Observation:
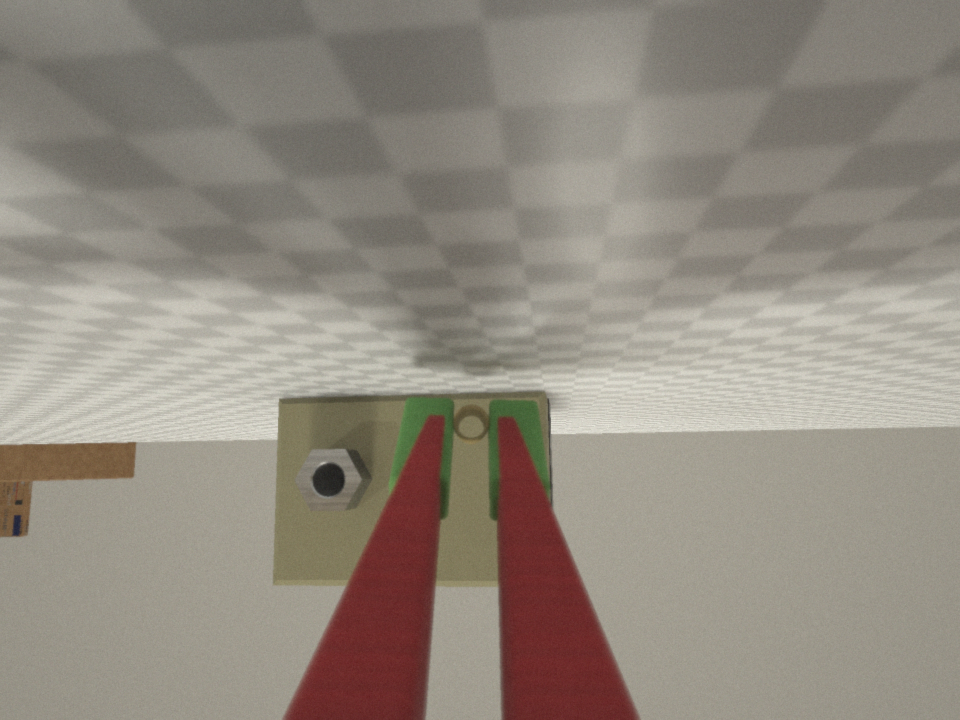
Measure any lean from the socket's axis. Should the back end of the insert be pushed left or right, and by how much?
Left, 8°

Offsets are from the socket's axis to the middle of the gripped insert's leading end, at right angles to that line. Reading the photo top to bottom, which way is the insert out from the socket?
Toward the top

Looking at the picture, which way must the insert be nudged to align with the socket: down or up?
Down

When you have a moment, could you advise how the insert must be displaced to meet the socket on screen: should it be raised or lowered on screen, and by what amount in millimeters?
Lowered, 12 mm

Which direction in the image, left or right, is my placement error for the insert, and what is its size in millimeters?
Right, 43 mm
